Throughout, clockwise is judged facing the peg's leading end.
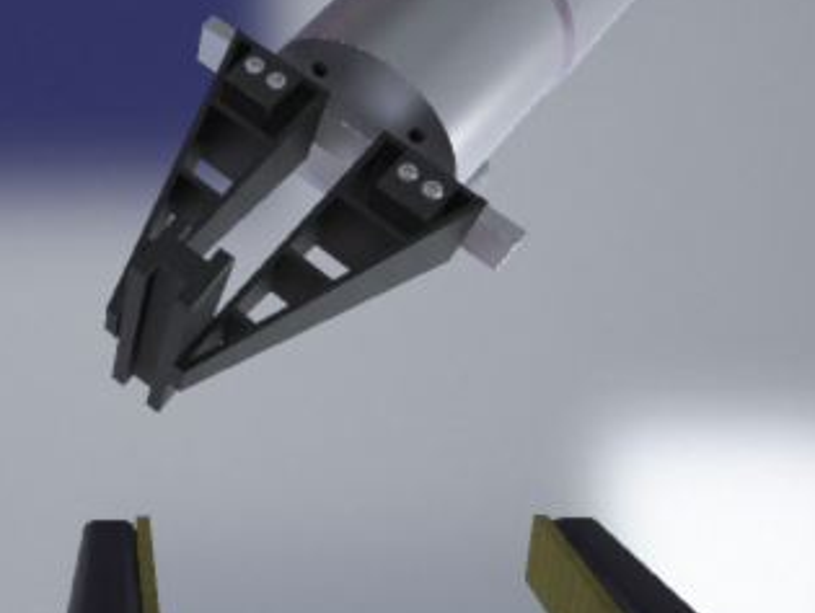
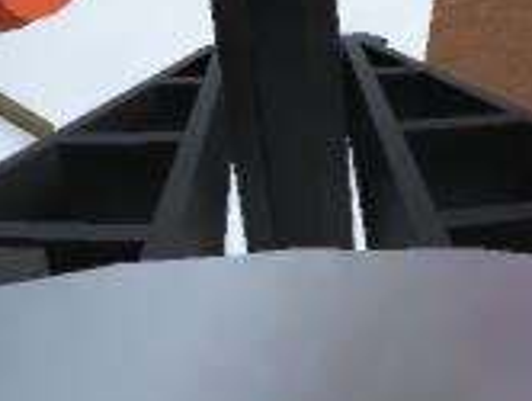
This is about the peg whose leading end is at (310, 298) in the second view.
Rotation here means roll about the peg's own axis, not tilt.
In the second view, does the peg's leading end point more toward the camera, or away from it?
away
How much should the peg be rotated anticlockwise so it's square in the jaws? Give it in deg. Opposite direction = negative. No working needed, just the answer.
-4
